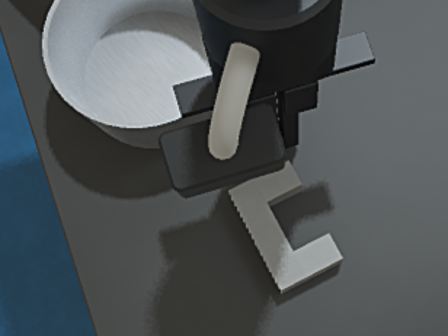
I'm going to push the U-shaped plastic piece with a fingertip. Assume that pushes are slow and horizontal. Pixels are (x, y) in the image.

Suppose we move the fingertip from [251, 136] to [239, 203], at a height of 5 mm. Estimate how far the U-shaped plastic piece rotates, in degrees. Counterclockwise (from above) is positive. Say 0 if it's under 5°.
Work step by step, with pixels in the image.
In the image, it goes mostly down.
The center of mass is at [279, 229].
The push's line passes left of the center of mass.
Pushing down, left of the center of mass, turns it counterclockwise.
Answer: 12
